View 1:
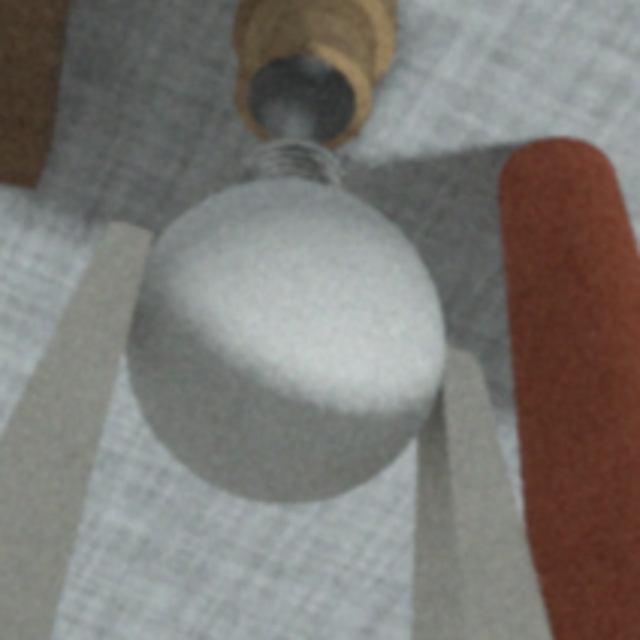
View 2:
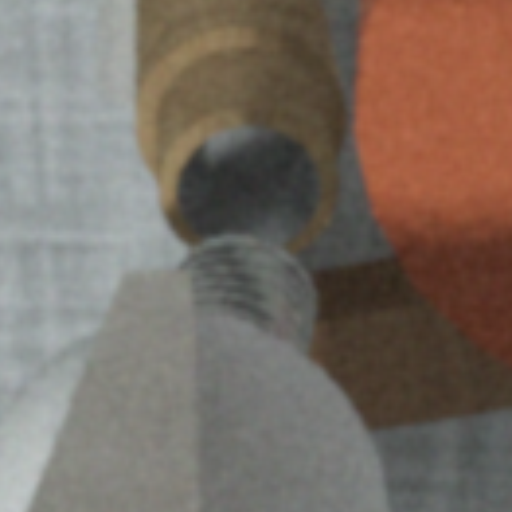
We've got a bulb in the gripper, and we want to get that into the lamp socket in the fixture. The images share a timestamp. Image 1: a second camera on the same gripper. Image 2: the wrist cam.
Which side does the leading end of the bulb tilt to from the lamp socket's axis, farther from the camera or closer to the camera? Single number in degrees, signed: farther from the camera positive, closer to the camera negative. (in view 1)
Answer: 11
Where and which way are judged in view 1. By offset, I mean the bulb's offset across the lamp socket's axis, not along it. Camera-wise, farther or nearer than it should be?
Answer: Nearer
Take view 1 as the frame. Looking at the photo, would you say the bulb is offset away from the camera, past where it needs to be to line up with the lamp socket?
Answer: No
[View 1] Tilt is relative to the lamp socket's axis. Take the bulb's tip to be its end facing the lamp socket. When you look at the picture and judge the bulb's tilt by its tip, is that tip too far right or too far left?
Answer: The tip is too far left.
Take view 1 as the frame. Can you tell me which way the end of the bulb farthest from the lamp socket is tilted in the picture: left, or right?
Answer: Right
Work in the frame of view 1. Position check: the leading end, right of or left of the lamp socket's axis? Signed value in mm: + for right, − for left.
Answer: 0.4
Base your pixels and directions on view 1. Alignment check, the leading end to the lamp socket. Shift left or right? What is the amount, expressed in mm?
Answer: 0.4 mm left
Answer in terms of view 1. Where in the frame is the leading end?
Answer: (290, 185)
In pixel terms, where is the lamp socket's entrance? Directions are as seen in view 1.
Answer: (301, 101)
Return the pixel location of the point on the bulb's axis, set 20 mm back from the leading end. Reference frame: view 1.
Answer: (285, 289)
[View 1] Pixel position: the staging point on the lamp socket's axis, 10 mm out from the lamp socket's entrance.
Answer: (292, 153)
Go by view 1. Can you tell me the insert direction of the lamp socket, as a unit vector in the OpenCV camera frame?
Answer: [0.17, -0.57, 0.81]
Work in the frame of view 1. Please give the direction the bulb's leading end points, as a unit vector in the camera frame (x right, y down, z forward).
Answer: [0.09, -0.41, 0.91]
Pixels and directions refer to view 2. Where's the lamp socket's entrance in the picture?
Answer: (248, 191)
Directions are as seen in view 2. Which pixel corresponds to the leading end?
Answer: (242, 296)
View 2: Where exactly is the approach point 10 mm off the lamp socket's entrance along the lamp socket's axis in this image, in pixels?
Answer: (255, 249)
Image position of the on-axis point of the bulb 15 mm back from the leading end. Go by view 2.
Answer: (211, 407)
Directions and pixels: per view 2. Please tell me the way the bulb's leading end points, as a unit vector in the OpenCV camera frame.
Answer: [0.25, -0.48, 0.84]
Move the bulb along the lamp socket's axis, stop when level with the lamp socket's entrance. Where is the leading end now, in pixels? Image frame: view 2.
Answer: (232, 192)
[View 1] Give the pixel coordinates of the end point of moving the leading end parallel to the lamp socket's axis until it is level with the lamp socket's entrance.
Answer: (306, 91)
